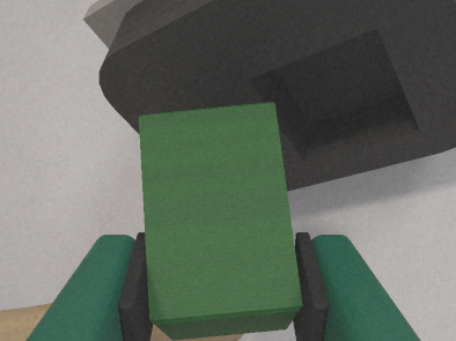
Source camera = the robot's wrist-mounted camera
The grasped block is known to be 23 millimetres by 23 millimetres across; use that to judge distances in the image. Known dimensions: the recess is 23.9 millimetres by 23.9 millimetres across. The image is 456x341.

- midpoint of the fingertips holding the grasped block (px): (223, 268)
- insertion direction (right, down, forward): [0.18, -0.84, 0.50]
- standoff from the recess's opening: 8.1 mm
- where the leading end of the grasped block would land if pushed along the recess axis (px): (218, 109)
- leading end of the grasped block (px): (210, 139)
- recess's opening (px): (335, 106)
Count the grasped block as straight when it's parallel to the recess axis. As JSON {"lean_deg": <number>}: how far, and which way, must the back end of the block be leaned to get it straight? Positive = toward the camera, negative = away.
{"lean_deg": 15}
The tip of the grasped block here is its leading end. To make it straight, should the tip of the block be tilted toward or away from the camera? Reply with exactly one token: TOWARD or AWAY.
AWAY
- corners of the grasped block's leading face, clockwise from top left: (142, 114), (270, 101), (264, 159), (161, 170)
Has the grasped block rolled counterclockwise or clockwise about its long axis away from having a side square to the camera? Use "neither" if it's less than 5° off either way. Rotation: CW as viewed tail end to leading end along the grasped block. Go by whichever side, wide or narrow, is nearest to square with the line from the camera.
neither
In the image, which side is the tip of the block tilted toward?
Left
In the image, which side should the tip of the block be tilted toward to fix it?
Right
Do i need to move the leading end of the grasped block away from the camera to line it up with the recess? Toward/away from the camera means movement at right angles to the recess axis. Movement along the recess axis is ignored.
no
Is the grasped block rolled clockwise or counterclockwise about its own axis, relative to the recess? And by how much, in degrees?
32° clockwise
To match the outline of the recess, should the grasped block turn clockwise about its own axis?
no
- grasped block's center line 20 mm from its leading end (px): (219, 239)
